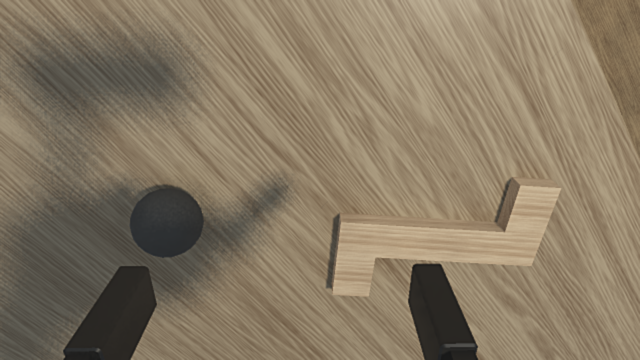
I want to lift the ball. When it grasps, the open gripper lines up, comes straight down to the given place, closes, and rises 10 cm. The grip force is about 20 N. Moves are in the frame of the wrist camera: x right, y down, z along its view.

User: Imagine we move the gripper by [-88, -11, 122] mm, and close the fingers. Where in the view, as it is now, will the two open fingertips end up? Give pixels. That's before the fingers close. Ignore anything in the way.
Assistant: [89, 213] and [215, 212]

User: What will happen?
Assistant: It's held firmly, and lifts cleanly.

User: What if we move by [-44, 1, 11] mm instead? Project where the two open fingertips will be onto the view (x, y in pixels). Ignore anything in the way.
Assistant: [30, 281] and [265, 278]

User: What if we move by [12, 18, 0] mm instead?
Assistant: [196, 347] and [451, 344]

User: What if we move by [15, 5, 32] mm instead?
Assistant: [230, 276] and [431, 274]

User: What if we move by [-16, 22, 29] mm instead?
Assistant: [140, 325] and [347, 323]
